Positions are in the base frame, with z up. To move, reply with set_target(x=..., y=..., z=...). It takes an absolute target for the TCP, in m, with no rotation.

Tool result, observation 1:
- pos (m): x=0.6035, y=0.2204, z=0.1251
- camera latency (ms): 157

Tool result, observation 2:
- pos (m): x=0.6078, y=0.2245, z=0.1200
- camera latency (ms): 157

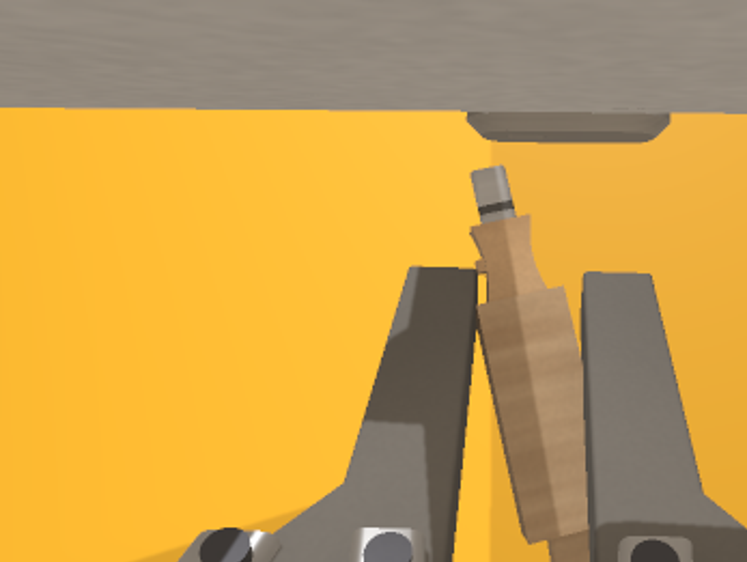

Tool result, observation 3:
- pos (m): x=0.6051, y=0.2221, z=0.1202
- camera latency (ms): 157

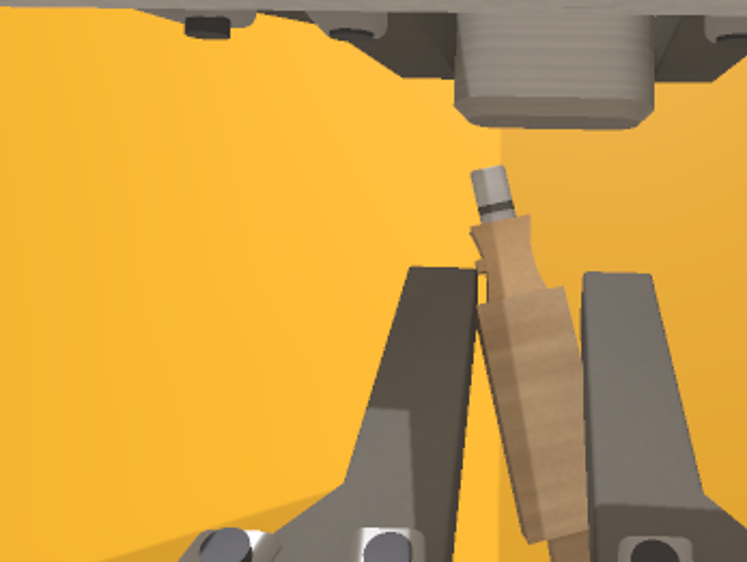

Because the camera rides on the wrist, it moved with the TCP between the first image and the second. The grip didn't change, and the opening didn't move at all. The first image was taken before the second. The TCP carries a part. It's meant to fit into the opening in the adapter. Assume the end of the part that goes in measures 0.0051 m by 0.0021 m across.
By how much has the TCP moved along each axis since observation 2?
x=-0.0027, y=-0.0024, z=0.0002
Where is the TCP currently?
x=0.6051, y=0.2221, z=0.1202
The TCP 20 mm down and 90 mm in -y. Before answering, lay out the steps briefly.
Now at x=0.6051, y=0.2221, z=0.1202
Move by x=0.0000, y=-0.0900, z=-0.0200
x: 0.6051 + 0.0000 = 0.6051
y: 0.2221 - 0.0900 = 0.1321
z: 0.1202 - 0.0200 = 0.1002
Answer: set_target(x=0.6051, y=0.1321, z=0.1002)
